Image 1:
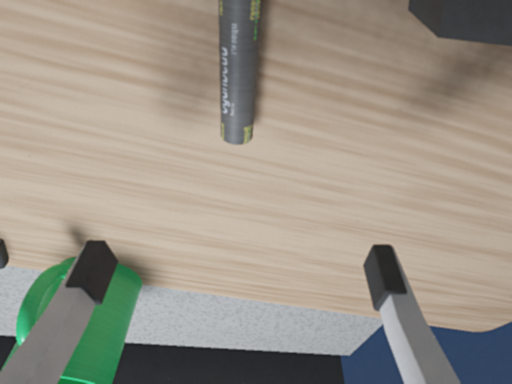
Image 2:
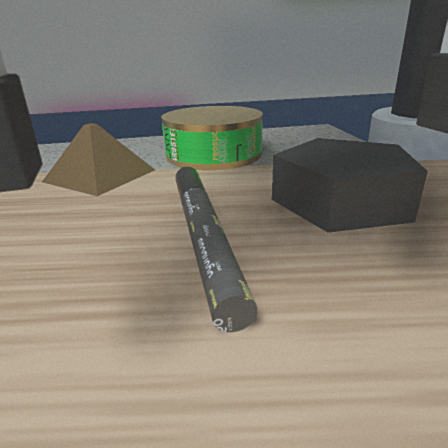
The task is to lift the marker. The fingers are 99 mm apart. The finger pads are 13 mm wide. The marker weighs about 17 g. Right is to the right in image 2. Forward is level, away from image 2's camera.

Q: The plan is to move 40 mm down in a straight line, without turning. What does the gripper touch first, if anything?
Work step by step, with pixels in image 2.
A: Path of the gripper's tip: [265, 150] to [261, 285]
Height above the table: 68 mm to 28 mm
Nothing is in the way.
Answer: Nothing
